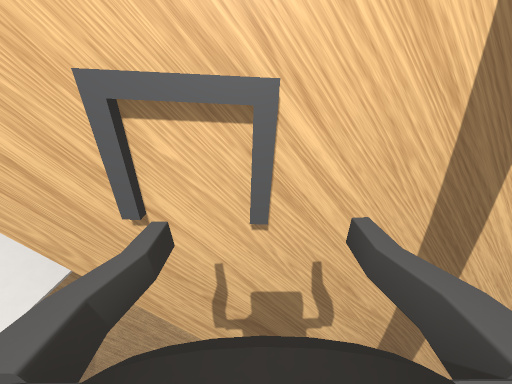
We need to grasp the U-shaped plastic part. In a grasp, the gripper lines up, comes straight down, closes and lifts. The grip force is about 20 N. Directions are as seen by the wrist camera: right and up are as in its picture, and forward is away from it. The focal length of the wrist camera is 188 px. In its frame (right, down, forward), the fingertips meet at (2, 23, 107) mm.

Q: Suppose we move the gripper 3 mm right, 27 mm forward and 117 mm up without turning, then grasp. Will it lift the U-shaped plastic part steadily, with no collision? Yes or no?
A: No

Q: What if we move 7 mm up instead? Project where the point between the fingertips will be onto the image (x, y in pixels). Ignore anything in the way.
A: (259, 220)

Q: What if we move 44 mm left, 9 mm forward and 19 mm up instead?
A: (187, 199)
